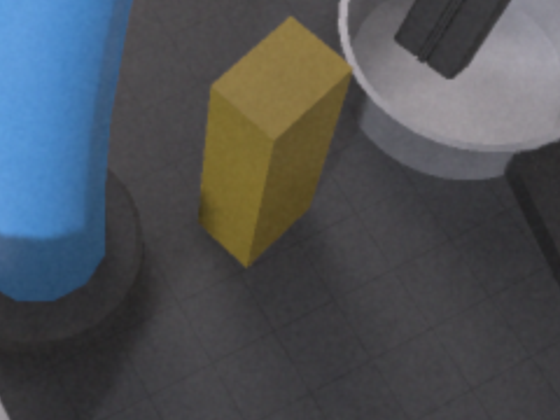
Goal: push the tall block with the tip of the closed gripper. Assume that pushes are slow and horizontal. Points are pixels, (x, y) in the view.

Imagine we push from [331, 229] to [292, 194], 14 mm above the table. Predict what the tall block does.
It slides, and turns counterclockwise by about 35° (seen from above).
